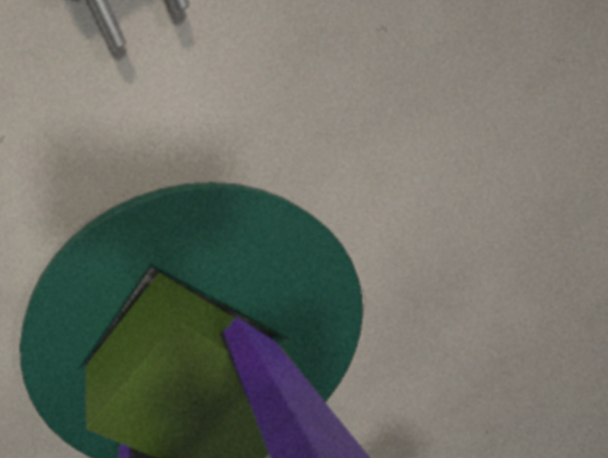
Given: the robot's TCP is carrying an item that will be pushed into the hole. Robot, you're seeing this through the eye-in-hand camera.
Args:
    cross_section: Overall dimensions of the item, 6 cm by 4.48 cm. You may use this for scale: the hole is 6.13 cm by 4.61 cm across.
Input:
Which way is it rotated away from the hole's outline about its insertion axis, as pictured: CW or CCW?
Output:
CW
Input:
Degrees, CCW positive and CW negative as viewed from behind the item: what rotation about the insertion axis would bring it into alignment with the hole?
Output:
3°
